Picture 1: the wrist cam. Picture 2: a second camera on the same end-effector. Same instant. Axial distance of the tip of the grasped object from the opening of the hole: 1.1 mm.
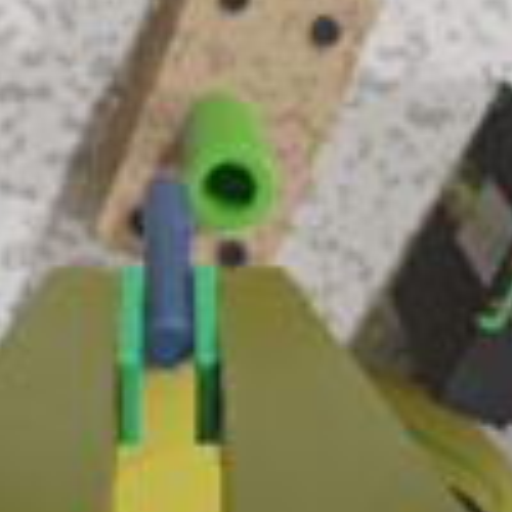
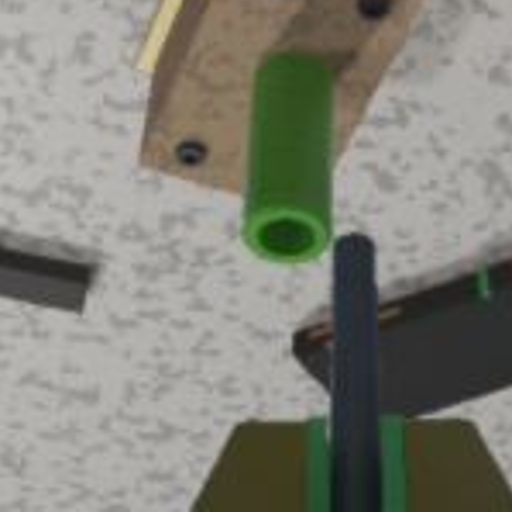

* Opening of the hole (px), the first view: [229, 188]
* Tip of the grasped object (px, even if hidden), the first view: [164, 192]
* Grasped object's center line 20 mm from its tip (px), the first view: [166, 255]
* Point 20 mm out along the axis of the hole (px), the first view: [237, 245]
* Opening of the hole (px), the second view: [286, 237]
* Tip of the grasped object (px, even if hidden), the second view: [354, 244]
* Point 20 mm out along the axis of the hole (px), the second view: [281, 375]
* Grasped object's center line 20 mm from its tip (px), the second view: [355, 379]
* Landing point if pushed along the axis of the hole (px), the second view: [354, 237]
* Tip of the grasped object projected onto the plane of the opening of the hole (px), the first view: [164, 189]
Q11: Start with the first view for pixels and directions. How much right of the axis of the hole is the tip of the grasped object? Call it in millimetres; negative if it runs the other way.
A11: -7.2
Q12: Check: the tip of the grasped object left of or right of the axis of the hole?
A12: Left
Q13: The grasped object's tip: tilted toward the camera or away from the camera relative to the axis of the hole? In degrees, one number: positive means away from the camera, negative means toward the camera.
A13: -2
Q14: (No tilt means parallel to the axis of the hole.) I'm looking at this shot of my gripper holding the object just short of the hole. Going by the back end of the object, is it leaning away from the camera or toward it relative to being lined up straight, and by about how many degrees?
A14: Away from the camera, 2°
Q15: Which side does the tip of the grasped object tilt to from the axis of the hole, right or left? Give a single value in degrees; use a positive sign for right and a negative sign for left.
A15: 0
